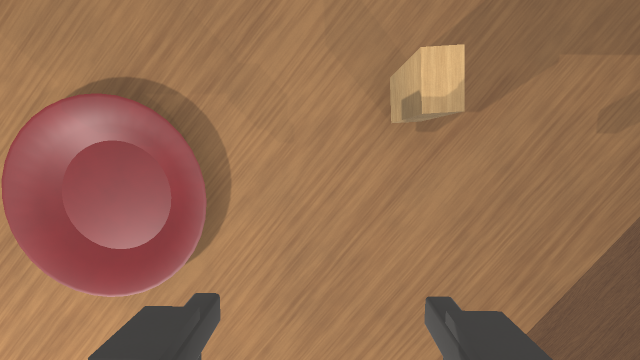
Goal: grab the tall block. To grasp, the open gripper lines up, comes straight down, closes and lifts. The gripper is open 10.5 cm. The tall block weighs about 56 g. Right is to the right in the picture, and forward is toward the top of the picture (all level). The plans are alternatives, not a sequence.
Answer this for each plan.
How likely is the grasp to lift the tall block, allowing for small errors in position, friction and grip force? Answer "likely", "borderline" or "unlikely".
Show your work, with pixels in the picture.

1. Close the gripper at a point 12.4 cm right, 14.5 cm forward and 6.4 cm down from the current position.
Open fingertips: [429, 51] and [589, 52]
Their height above the table: 7.0 cm
Way in: a finger hits the tall block at [420, 47].
Answer: unlikely

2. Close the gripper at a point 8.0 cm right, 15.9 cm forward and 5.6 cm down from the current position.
Open fingertips: [365, 25] and [531, 26]
Their height above the table: 7.8 cm
Way in: clear.
Between the pads: nothing. They close 0.6 cm to the side of it.
Answer: unlikely
